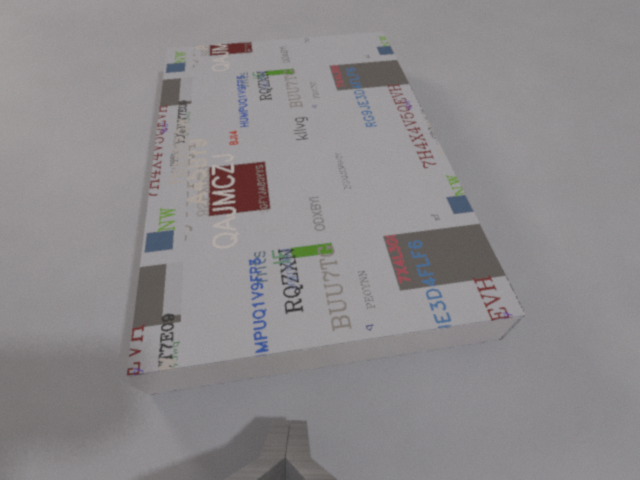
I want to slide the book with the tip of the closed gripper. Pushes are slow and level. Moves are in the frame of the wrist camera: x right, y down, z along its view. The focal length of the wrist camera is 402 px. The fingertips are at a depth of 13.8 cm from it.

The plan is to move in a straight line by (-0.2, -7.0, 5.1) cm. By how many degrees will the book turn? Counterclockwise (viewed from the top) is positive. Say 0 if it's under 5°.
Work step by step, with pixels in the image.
The push goes from (290, 441) to (293, 238).
In the image, it goes mostly up.
The center of mass is at (298, 162). Projected to the push's height, it's at (299, 167).
The push's line passes through the center of mass.
Pushing up, through the center of mass, slides it with almost no turn.
Answer: 0
